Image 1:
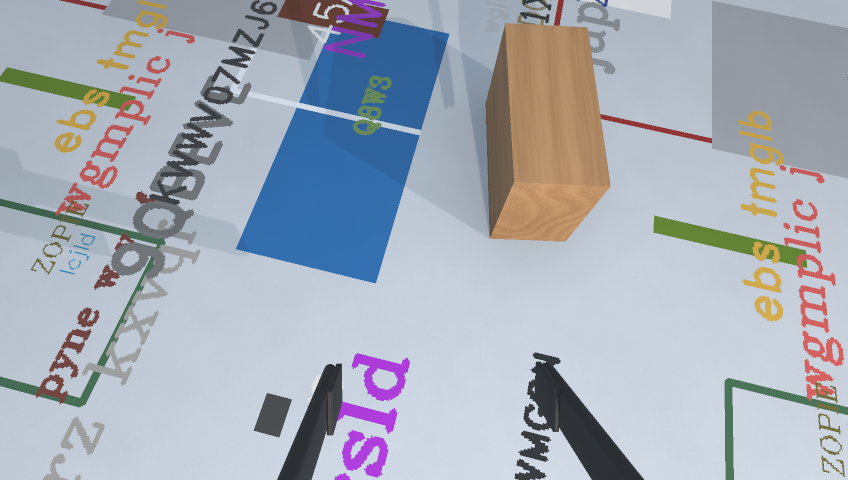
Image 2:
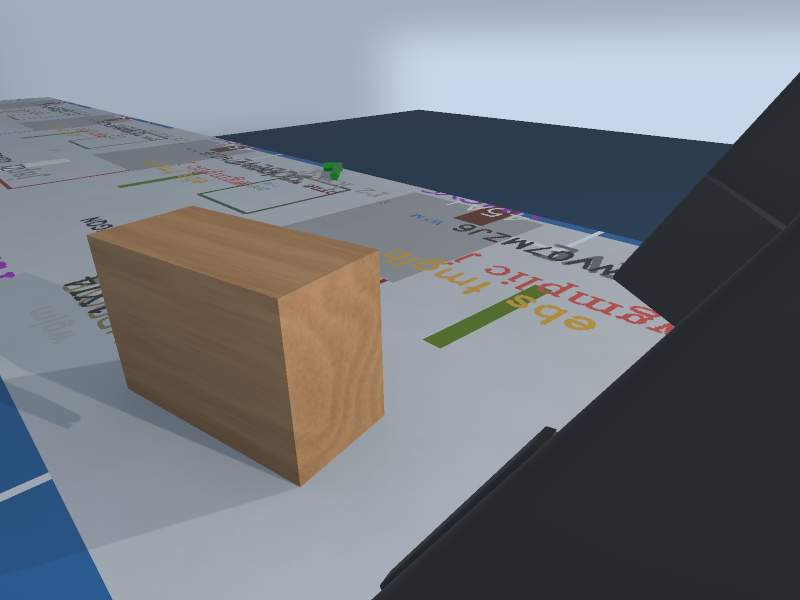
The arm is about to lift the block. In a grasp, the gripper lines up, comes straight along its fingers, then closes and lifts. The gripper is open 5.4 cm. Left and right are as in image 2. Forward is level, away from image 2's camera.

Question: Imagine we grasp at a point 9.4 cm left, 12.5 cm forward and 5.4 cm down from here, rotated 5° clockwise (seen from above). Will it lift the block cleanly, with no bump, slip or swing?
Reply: Yes
